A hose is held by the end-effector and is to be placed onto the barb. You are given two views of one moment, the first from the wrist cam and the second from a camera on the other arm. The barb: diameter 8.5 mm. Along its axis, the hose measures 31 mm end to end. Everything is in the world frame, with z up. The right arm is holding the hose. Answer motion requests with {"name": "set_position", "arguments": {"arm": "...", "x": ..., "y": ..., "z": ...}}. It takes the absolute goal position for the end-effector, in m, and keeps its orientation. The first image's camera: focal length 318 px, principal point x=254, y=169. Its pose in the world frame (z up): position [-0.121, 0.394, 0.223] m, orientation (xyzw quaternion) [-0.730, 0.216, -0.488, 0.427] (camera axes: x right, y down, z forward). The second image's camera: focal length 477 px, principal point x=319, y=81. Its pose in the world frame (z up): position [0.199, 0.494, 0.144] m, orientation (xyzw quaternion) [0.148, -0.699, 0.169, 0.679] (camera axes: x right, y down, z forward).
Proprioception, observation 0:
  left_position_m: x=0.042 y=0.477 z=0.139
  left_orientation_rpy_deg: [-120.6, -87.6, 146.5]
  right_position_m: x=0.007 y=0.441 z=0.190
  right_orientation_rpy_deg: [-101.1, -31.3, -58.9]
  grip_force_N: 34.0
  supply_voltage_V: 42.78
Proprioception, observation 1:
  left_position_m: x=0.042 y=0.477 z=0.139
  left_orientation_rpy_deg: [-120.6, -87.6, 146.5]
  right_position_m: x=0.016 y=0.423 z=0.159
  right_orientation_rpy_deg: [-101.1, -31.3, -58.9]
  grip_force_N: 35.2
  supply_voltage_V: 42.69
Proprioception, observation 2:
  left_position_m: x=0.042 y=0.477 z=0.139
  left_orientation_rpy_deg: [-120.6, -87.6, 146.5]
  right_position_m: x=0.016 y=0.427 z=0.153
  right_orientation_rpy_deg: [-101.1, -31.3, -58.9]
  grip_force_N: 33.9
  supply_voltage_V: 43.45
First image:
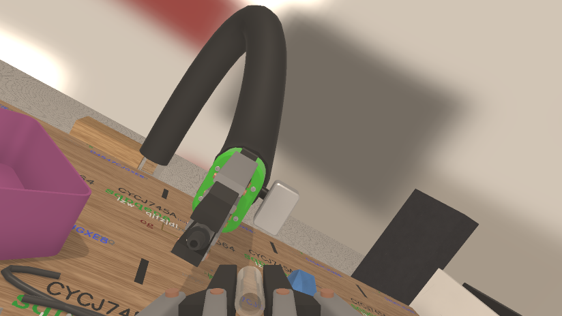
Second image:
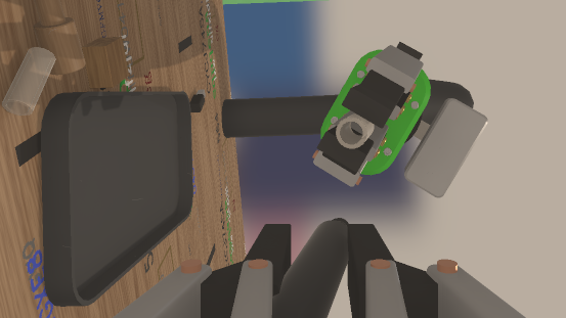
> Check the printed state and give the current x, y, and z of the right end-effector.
x=0.016 y=0.427 z=0.153

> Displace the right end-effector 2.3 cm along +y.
{"name": "set_position", "arguments": {"arm": "right", "x": 0.016, "y": 0.450, "z": 0.153}}
